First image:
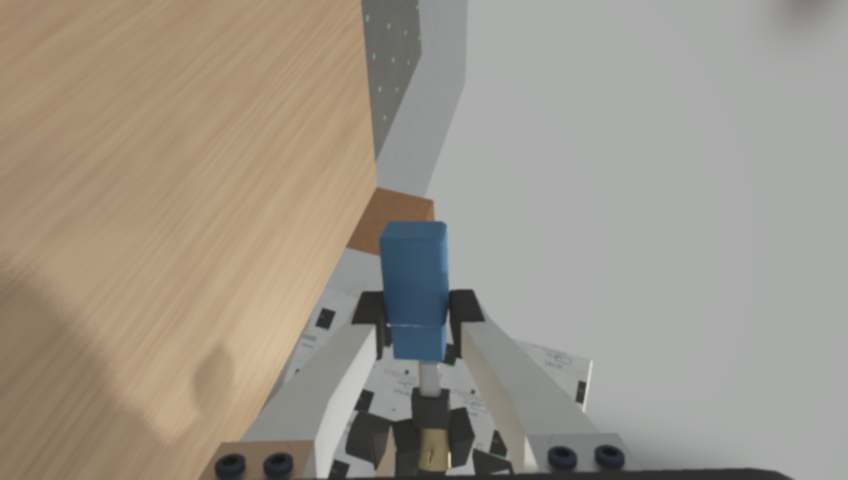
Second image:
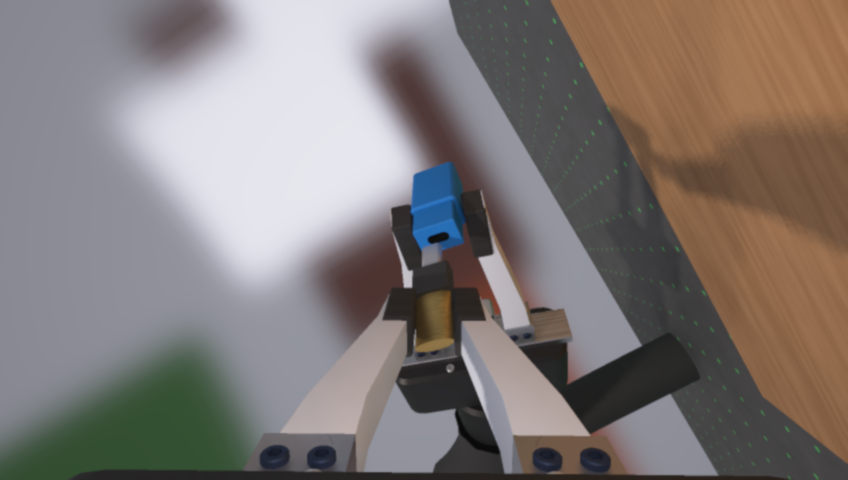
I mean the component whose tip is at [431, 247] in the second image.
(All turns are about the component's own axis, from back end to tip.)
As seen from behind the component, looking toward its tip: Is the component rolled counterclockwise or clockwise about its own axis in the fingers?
Counterclockwise
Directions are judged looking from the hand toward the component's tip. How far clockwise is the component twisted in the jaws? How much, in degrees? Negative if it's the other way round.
-21
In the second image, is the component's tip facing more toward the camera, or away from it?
Away
